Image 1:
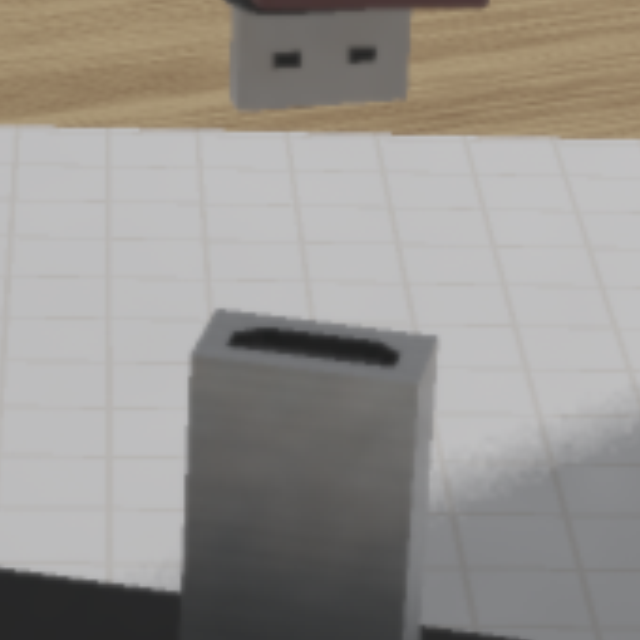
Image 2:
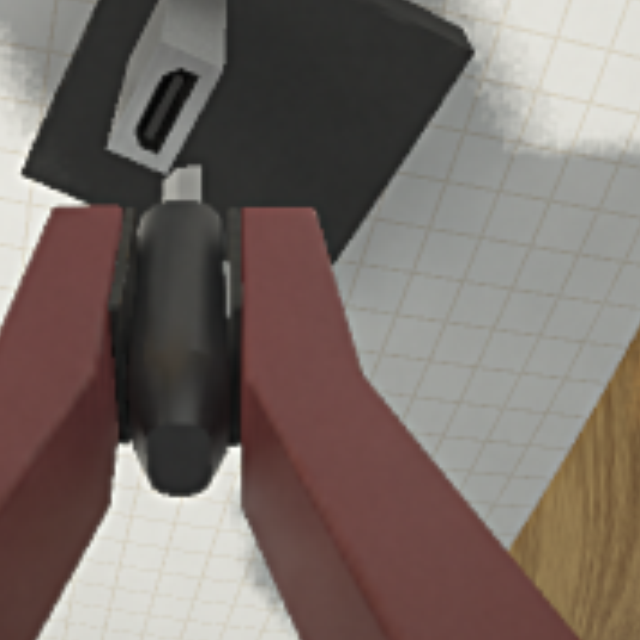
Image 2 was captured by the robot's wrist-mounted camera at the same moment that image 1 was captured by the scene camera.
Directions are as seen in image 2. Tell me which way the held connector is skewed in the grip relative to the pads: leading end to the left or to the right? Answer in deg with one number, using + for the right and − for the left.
-1

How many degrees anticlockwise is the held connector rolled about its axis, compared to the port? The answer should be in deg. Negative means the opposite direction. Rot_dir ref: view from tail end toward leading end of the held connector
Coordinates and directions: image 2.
26

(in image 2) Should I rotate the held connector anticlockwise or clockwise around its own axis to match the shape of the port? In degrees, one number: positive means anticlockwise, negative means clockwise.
-26

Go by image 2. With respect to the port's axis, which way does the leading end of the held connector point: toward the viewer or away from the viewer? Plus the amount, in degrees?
1° toward

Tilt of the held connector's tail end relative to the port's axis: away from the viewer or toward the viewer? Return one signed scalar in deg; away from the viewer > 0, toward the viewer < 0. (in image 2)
1

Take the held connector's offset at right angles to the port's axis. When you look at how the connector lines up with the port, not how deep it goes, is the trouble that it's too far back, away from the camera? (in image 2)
Yes

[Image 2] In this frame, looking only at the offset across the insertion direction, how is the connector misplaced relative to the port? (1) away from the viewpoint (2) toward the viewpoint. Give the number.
1

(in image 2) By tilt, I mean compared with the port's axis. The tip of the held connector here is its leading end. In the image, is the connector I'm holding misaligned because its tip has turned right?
No

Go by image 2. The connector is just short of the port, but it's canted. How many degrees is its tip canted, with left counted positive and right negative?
+3°
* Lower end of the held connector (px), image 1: (315, 95)
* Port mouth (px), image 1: (315, 345)
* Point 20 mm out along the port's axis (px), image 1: (327, 122)
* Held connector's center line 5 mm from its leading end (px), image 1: (317, 38)
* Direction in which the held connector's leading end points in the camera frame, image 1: [-0.04, 0.92, 0.38]
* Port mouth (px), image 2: (163, 109)
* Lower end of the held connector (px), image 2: (183, 214)
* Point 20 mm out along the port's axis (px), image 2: (151, 181)
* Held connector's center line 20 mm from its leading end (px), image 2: (181, 319)
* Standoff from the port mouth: 24 mm
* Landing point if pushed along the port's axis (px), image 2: (192, 124)
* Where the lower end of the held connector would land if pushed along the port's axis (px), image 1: (301, 368)
